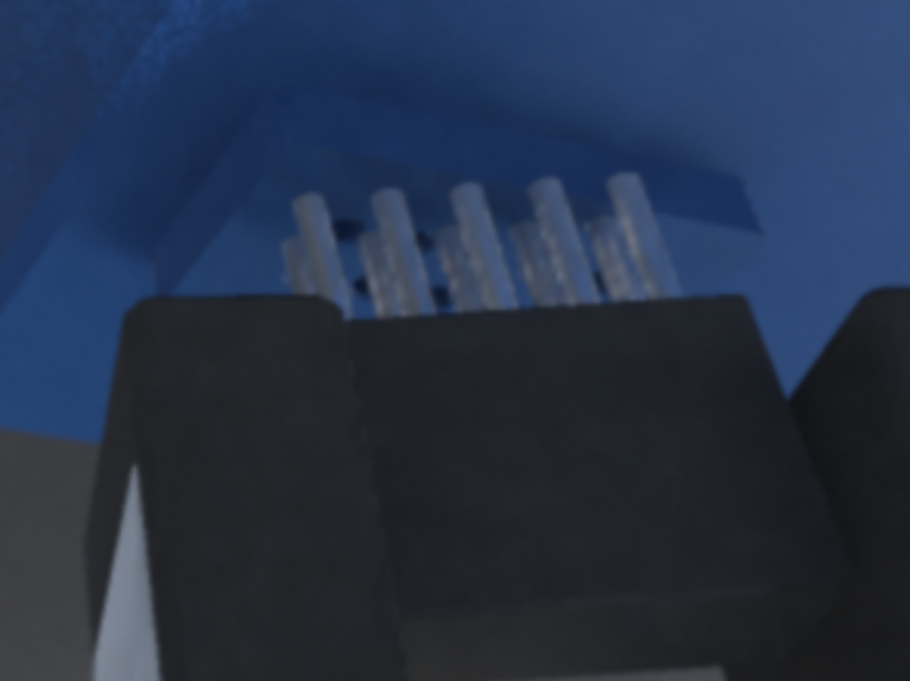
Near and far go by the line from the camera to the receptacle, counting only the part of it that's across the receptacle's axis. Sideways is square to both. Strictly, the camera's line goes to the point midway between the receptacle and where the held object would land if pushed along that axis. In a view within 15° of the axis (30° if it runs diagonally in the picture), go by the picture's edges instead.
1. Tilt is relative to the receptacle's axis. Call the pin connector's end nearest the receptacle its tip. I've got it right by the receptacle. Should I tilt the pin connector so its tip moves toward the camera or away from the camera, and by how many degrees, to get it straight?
Tip away from the camera, 4°
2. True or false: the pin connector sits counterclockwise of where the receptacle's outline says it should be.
True.
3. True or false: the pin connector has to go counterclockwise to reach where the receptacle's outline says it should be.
False.
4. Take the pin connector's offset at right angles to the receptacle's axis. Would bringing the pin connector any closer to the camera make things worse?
Yes
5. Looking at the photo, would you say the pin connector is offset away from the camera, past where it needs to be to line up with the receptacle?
No
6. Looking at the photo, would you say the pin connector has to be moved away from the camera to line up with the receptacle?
Yes
